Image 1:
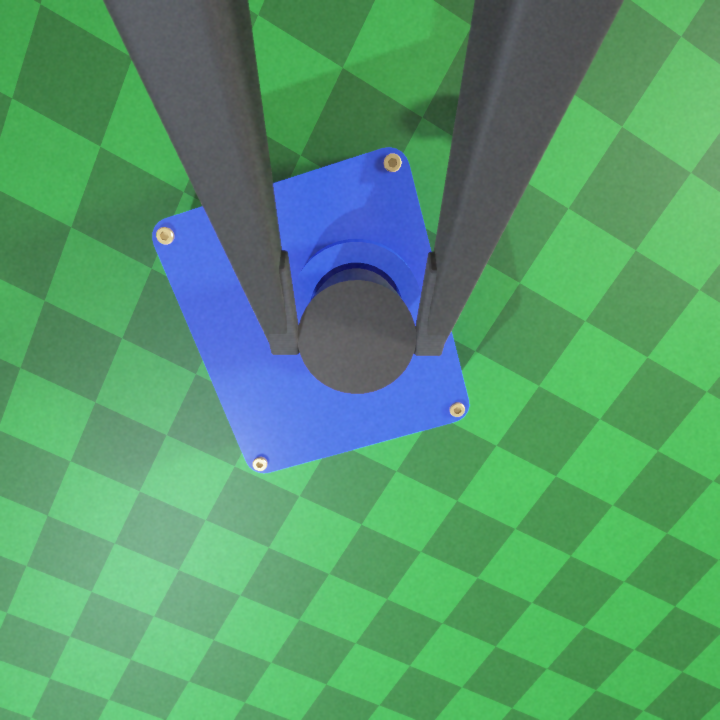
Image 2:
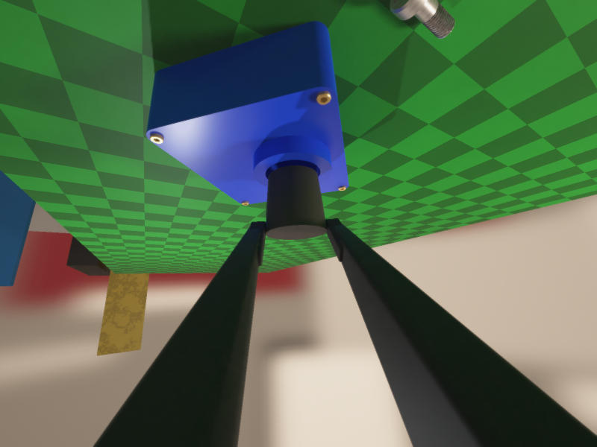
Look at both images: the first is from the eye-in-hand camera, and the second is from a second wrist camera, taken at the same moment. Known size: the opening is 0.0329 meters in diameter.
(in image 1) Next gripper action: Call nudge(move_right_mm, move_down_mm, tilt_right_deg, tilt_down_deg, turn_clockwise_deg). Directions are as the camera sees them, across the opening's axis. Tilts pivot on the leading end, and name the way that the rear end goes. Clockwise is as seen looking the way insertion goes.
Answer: nudge(0.0, 0.0, 0, 0, 0)
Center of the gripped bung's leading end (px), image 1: (356, 310)
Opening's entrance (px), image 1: (356, 309)
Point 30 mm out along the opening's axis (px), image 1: (356, 332)
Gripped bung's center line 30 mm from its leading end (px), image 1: (356, 335)
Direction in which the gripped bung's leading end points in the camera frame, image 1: [-0.01, -0.33, 0.94]
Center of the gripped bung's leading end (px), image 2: (293, 177)
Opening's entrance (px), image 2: (292, 174)
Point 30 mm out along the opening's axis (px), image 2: (295, 222)
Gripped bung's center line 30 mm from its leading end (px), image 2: (295, 226)
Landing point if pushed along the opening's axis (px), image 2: (292, 174)
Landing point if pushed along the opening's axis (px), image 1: (356, 309)
